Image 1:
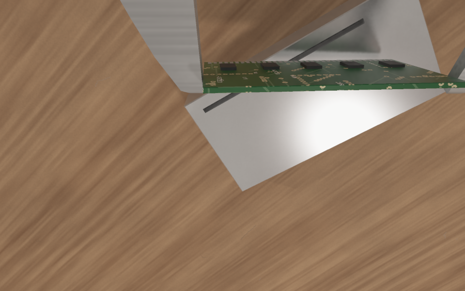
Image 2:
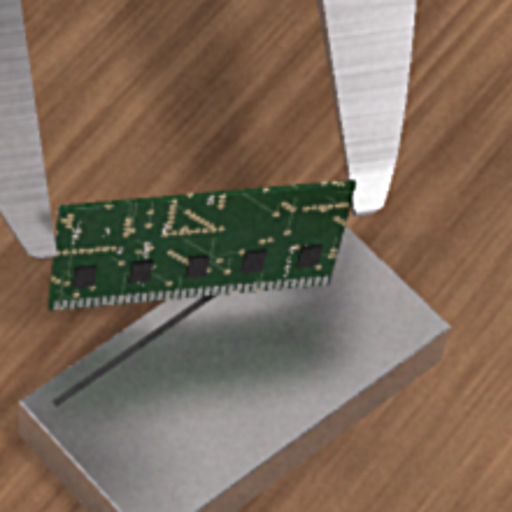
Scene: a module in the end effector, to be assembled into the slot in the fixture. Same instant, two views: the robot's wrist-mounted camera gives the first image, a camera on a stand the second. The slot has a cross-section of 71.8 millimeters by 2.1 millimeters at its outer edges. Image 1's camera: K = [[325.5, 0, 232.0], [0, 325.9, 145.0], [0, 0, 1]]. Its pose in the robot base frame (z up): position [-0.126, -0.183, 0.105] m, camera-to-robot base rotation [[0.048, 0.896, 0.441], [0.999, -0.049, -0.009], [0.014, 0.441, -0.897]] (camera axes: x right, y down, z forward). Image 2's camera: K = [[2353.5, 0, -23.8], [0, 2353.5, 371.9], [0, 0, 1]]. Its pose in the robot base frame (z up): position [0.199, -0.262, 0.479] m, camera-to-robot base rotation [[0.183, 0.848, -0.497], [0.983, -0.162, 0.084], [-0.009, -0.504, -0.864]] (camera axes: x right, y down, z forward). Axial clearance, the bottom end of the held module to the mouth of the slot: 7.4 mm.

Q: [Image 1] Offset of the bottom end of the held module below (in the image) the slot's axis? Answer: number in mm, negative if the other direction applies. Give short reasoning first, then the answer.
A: Leading end at [299, 62], slot at [279, 68]
Gap along the axis ≈ 7.4 mm
Pushed straight in, it lands at [295, 58]
Its miss has a component of 9.7 px toward the top of the picture
Scale that way ≈ 2.53 px/mm
Offset = 9.7 / 2.53 = 3.8 mm
=> -3.8

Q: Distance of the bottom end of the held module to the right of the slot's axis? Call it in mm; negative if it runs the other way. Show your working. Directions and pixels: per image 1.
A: Leading end at [299, 62], slot at [279, 68]
Gap along the axis ≈ 7.4 mm
Pushed straight in, it lands at [295, 58]
Its miss has a component of 15.3 px to the right
Scale that way ≈ 2.49 px/mm
Offset = 15.3 / 2.49 = 6.1 mm
=> 6.1

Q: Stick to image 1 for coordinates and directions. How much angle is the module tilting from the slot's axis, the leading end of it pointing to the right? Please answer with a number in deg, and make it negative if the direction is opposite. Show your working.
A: Leading end at [299, 62]
30 mm back along its center line: [325, 79]
If it were straight, that would be at [319, 84]
The difference has a component of 5.7 px to the right
At about 3.39 px/mm, that's 5.7 / 3.39 = 1.7 mm
Its rear end leans asin(1.7 / 30) = 3° that way, so its leading end points to the left
=> -3

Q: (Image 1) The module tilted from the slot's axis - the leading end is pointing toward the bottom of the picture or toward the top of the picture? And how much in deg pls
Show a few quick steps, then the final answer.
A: Leading end at [299, 62]
30 mm back along its center line: [325, 79]
If it were straight, that would be at [319, 84]
The difference has a component of 5.2 px toward the top of the picture
At about 3.38 px/mm, that's 5.2 / 3.38 = 1.5 mm
Its rear end leans asin(1.5 / 30) = 3° that way, so its leading end points toward the bottom of the picture
=> down, 3 degrees

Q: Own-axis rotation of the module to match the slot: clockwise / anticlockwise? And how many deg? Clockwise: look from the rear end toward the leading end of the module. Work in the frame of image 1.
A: anticlockwise, 30 degrees

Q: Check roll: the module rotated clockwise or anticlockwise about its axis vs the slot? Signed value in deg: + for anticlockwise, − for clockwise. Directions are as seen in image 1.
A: -30
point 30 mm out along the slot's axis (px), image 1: [292, 89]
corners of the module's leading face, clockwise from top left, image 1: [208, 61], [387, 59], [386, 63], [208, 66]
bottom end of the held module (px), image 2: [188, 295]
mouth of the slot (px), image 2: [165, 326]
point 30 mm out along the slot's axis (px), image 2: [173, 261]
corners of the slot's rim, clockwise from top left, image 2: [54, 399], [267, 252], [272, 257], [59, 404]
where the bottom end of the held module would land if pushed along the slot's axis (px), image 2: [186, 311]
